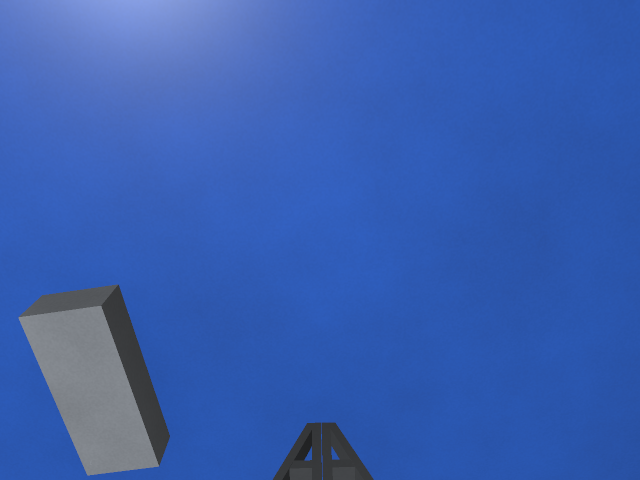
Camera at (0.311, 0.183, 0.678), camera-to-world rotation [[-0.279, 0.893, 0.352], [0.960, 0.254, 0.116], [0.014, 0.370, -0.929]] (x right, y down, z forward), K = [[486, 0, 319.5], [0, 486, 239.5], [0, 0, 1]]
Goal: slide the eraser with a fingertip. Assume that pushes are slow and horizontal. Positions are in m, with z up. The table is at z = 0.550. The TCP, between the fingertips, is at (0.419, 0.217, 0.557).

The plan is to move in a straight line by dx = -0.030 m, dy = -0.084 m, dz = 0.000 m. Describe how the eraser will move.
It slides, and turns counterclockwise by about 25° (seen from above).
